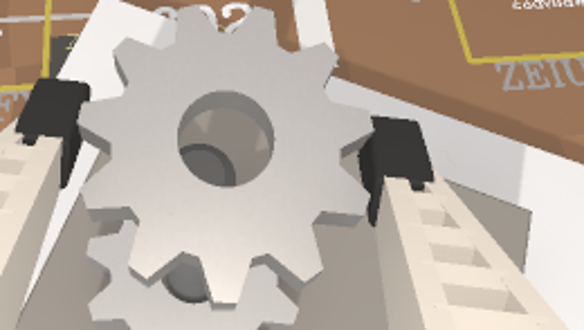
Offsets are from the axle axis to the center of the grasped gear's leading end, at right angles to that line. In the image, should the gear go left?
Yes

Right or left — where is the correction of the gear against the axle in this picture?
Left

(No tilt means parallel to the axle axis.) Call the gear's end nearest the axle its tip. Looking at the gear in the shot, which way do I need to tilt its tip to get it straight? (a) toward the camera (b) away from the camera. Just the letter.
a

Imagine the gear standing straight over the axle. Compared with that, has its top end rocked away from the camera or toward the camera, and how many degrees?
Toward the camera, 5.2 degrees.

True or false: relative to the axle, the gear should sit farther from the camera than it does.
False

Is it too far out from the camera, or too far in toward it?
Too far out from the camera, 2.4 mm.

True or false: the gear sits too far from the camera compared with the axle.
True
